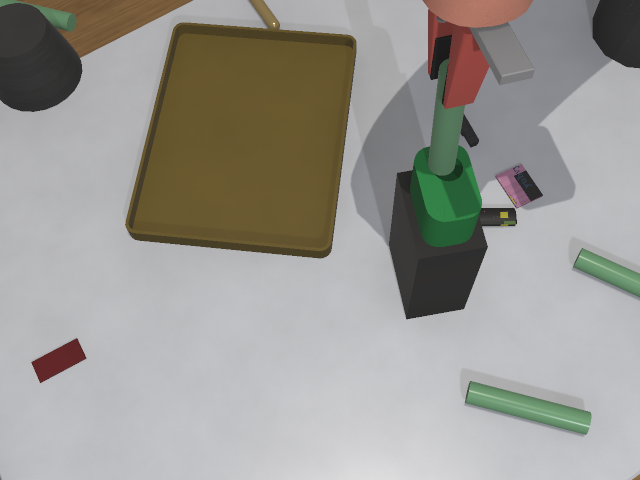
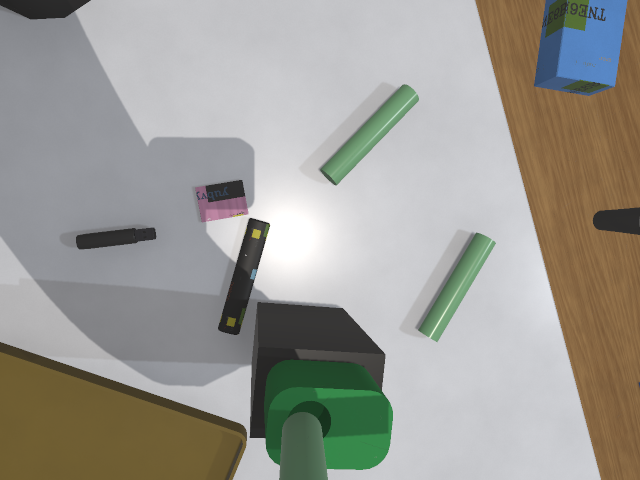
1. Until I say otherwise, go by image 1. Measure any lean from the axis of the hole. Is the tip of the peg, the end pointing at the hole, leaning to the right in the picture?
Yes
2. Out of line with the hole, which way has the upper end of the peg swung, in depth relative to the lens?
Away from the lens
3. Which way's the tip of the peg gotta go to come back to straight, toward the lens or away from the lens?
Away
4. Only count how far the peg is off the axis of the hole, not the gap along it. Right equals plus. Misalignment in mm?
-4.1 mm
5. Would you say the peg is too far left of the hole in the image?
Yes
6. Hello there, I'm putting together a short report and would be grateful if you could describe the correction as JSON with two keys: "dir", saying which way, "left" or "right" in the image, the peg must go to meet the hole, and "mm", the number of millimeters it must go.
{"dir": "right", "mm": 4.1}
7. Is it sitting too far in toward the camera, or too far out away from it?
Too far out away from it
